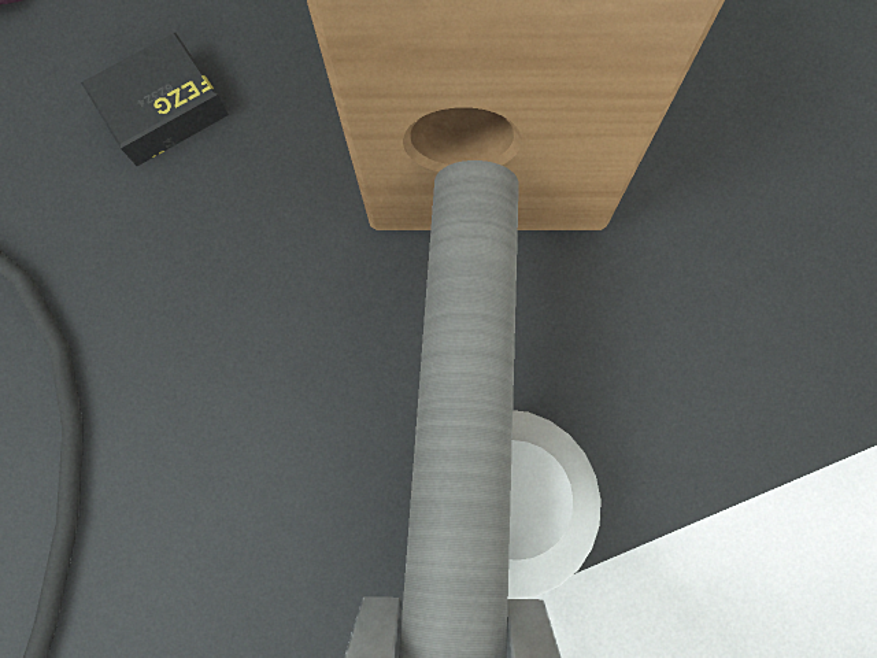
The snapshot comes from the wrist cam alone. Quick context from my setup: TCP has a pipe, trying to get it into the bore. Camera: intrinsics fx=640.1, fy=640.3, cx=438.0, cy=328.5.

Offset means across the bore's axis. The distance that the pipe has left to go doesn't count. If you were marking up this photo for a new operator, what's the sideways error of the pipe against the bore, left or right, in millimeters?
Right, 2.5 mm
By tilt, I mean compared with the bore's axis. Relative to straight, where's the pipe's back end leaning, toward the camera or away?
It's leaning toward the camera.
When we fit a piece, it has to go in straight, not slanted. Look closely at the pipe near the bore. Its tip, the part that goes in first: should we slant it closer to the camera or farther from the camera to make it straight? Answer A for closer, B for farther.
A
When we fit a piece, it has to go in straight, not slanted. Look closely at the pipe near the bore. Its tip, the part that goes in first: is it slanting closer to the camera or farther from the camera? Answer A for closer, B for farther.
B
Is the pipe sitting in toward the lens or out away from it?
out
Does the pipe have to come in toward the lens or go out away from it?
in
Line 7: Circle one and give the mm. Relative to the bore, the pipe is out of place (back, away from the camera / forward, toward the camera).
Back, away from the camera, 4.5 mm
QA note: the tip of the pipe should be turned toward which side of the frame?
Left
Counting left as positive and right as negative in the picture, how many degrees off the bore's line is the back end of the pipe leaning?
3°
